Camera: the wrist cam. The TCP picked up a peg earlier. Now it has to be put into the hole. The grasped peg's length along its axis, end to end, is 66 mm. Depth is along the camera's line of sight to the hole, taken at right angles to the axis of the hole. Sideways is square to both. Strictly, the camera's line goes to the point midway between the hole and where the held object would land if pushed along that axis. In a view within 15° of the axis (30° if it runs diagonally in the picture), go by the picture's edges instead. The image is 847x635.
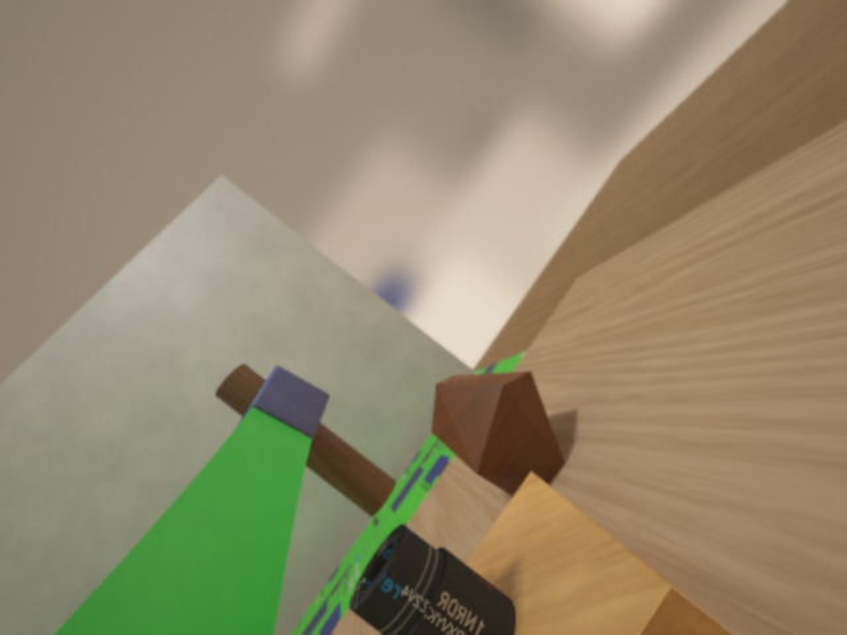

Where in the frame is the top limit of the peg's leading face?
(396, 480)

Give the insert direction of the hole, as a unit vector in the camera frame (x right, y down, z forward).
[0.79, 0.61, -0.01]

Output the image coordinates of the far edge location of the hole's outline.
(374, 560)

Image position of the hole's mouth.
(377, 564)

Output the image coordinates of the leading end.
(384, 498)

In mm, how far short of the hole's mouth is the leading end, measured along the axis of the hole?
9.8 mm

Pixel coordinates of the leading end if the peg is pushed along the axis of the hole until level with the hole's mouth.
(406, 516)

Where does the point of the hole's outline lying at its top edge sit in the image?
(392, 542)

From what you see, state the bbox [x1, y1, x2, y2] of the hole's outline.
[362, 542, 392, 588]

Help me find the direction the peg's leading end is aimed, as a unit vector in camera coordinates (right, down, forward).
[0.79, 0.61, -0.01]

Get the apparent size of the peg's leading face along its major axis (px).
44 px

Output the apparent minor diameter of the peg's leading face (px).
6 px

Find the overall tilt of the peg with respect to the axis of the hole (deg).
0.0°
